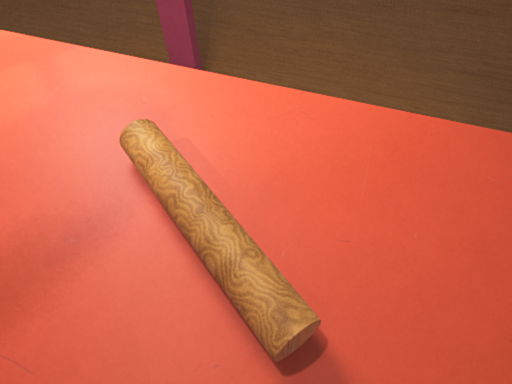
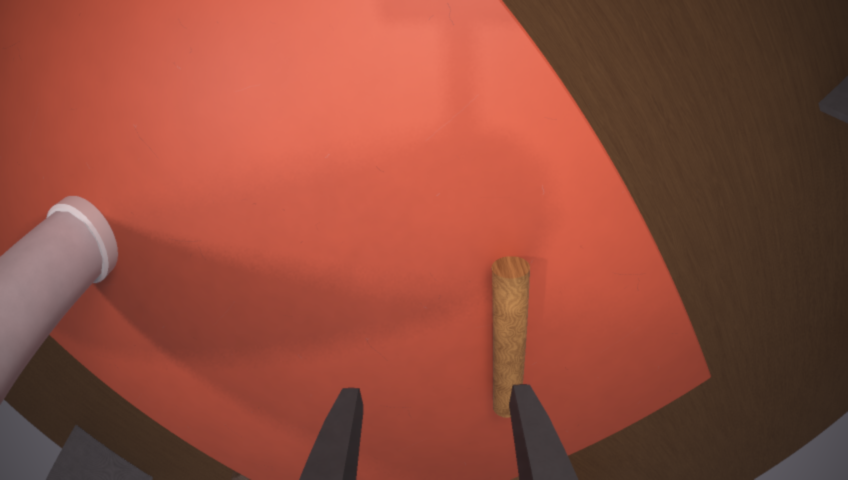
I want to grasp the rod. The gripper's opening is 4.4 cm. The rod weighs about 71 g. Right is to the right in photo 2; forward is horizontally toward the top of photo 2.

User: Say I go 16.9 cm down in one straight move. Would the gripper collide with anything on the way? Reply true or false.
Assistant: false
